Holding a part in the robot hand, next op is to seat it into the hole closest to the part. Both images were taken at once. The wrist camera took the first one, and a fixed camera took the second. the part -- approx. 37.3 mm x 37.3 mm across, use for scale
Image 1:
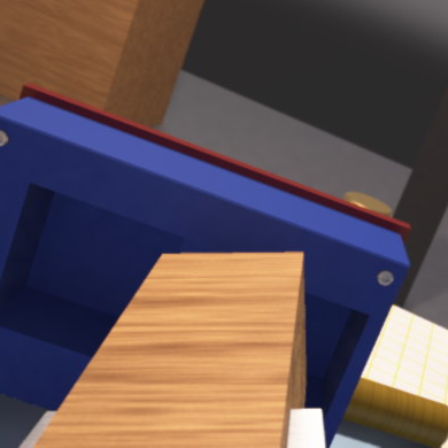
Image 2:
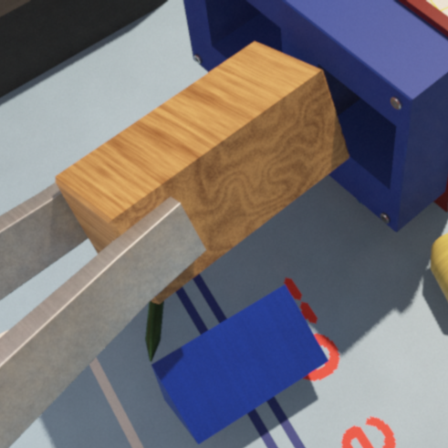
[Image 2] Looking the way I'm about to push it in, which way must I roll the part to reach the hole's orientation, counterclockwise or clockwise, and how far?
Clockwise, 22°.

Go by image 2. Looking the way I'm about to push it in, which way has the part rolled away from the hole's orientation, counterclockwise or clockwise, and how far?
Counterclockwise, 22°.

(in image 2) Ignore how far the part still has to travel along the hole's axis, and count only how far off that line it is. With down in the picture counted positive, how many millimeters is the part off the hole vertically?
-19 mm

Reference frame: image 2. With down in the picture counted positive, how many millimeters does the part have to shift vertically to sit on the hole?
19 mm

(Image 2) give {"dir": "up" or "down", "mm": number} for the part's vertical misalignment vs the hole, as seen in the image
{"dir": "up", "mm": 19}
